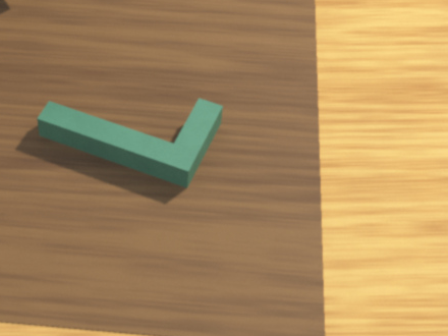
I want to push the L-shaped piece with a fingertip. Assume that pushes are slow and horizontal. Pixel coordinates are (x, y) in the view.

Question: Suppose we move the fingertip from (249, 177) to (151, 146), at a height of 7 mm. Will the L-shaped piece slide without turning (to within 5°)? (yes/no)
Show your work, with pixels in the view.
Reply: In the view, it goes mostly left.
The center of mass is at (140, 140).
The push's line passes through the center of mass.
Pushing left, through the center of mass, slides it with almost no turn.
Answer: yes
